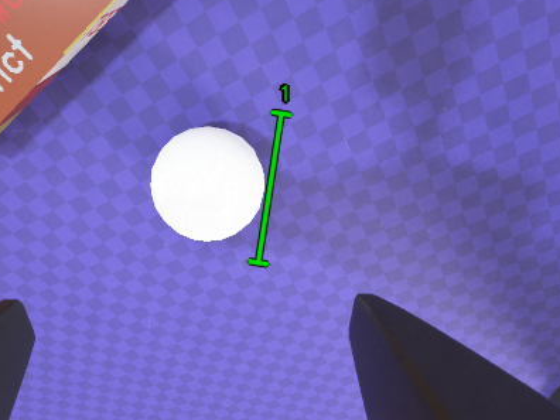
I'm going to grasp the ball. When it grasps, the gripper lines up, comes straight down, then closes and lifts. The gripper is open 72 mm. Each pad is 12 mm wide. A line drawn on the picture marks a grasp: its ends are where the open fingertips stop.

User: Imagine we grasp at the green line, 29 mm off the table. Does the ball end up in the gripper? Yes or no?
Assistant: No
